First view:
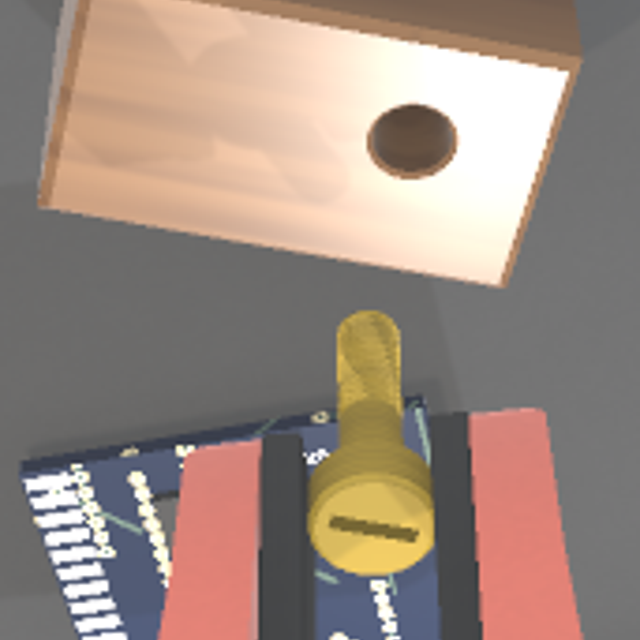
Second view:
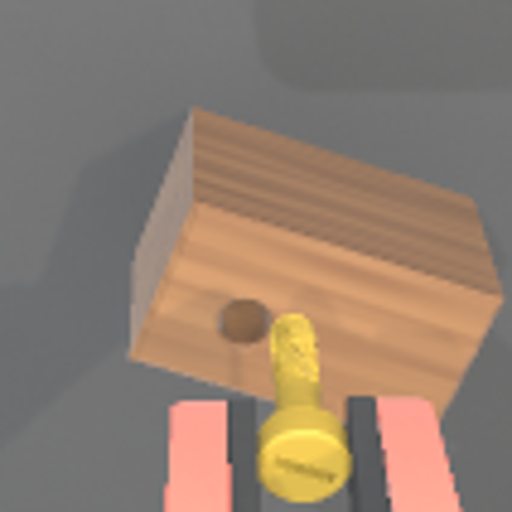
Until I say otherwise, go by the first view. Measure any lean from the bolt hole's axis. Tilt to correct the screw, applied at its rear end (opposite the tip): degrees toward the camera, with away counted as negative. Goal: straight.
-3°

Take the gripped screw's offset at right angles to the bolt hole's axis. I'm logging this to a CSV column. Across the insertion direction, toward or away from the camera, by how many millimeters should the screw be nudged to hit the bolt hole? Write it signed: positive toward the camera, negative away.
7

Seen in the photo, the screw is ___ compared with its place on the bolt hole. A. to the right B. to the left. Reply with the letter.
B
